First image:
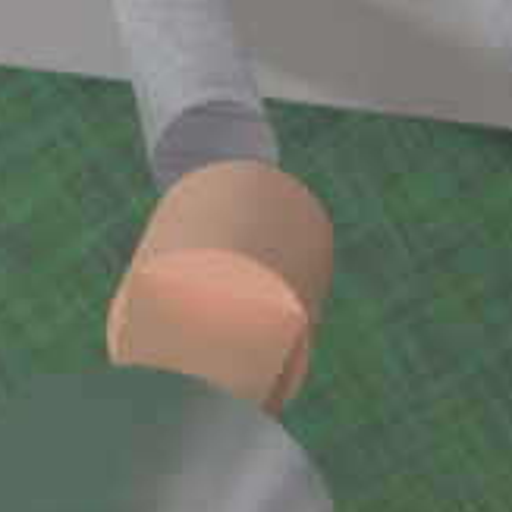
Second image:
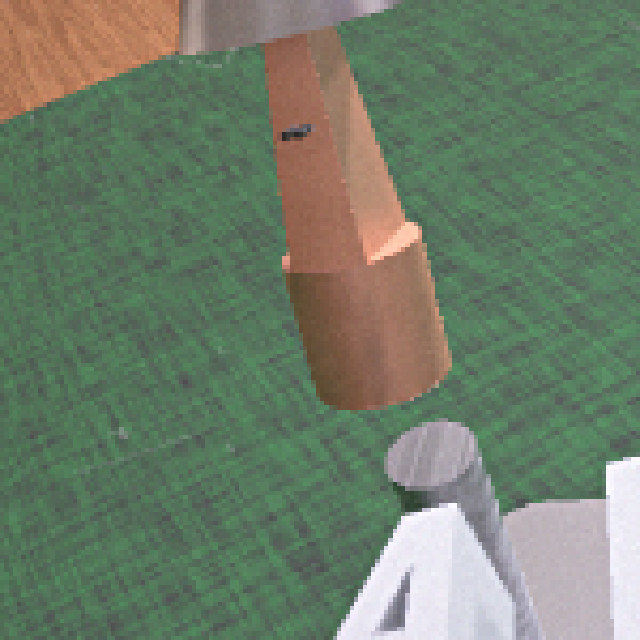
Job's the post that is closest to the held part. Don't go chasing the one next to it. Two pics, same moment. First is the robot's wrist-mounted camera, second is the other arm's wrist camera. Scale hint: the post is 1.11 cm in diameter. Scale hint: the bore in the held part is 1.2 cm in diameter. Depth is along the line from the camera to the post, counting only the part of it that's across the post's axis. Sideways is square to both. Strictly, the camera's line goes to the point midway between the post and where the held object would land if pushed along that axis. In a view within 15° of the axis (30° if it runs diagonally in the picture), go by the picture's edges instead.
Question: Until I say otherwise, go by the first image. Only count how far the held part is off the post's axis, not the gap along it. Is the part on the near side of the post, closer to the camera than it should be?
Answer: No
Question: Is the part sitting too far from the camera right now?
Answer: Yes
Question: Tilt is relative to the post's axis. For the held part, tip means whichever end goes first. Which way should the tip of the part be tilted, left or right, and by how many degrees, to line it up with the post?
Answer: Left, 16 degrees
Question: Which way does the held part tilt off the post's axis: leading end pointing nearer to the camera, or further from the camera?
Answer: Further
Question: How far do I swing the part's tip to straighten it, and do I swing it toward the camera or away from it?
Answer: 6°, toward the camera
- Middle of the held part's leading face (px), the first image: x=240, y=247
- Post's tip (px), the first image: x=215, y=161
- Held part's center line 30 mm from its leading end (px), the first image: x=171, y=445
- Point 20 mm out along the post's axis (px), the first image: x=247, y=271
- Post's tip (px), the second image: x=430, y=454
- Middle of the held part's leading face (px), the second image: x=384, y=379
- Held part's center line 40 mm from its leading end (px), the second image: x=296, y=26
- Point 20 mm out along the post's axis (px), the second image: x=381, y=324
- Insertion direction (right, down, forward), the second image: [0.20, 0.74, 0.65]
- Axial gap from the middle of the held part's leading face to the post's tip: 12.8 mm
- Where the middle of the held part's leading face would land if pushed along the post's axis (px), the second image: x=415, y=459
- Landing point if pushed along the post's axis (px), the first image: x=220, y=179
